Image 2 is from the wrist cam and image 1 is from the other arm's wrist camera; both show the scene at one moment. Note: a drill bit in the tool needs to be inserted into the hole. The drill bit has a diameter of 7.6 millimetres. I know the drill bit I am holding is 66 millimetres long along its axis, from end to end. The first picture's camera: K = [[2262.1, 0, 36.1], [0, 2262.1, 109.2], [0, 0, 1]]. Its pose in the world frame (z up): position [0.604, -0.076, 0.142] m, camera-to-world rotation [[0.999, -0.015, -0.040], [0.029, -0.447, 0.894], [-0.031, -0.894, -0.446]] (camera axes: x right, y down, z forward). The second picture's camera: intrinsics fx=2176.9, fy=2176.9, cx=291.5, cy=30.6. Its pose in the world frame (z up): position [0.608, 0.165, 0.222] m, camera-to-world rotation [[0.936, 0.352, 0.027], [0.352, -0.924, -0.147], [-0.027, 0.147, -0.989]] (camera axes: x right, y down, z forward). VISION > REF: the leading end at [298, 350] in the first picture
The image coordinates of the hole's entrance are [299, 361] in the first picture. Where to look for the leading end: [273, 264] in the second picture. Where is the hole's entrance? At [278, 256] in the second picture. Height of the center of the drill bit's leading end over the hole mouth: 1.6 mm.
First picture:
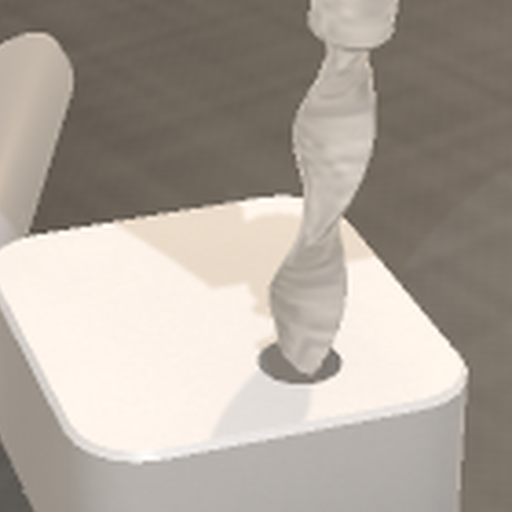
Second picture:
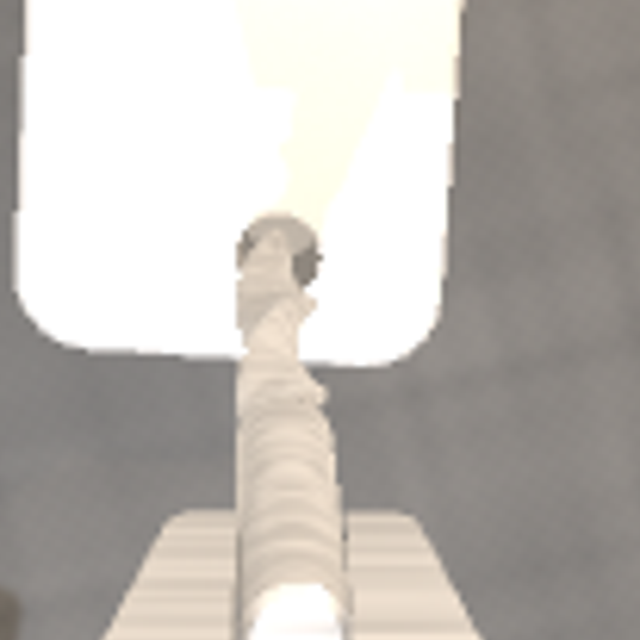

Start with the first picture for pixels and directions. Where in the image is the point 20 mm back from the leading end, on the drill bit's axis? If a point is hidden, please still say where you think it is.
[325, 183]
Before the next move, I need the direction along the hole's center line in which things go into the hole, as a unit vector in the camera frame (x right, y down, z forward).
[0.03, 0.89, 0.45]
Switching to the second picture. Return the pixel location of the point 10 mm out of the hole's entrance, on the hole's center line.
[274, 283]
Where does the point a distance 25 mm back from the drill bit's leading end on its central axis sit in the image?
[280, 376]
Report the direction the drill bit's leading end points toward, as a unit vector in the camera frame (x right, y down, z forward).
[-0.03, -0.27, 0.96]
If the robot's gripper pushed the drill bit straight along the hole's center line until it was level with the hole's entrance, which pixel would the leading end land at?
[274, 260]
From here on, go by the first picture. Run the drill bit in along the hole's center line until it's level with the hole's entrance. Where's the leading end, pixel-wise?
[297, 364]
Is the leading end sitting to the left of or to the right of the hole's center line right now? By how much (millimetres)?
0.1 mm left
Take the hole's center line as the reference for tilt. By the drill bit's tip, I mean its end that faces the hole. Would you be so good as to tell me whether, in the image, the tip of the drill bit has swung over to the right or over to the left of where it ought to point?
It has swung 6° over to the left.
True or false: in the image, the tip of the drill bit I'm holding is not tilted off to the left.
False
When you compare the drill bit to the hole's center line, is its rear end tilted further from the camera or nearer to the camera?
nearer
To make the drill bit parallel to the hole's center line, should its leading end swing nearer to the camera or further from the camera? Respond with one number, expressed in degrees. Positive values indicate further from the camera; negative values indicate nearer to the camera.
-5
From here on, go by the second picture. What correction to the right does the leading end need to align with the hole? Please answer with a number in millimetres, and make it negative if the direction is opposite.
0.4
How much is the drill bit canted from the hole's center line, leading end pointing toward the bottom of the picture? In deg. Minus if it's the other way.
-7
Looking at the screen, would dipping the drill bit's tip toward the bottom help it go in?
Yes
